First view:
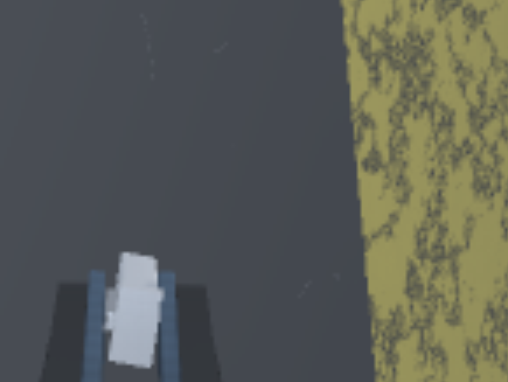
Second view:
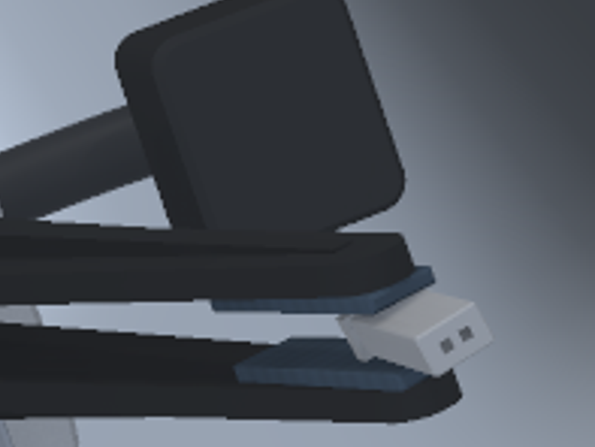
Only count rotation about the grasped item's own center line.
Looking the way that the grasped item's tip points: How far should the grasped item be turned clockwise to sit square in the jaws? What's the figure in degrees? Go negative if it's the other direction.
-9
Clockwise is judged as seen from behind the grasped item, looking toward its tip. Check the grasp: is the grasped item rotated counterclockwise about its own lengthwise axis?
no
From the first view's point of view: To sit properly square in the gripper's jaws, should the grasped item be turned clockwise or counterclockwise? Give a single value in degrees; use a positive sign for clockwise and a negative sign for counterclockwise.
-9
